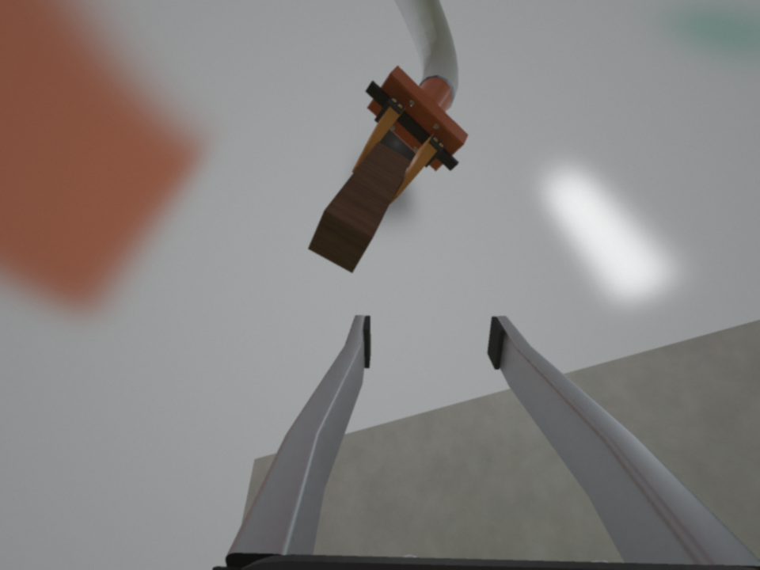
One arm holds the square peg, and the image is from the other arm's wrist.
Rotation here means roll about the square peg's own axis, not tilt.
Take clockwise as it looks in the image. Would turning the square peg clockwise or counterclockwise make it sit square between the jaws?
Clockwise
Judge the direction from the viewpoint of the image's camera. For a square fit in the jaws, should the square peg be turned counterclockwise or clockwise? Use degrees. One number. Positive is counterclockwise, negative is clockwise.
-12
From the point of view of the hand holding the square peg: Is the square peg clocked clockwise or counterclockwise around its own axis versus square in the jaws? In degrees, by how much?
12° clockwise
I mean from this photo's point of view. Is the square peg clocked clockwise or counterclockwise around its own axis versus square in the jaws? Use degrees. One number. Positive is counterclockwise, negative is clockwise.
12
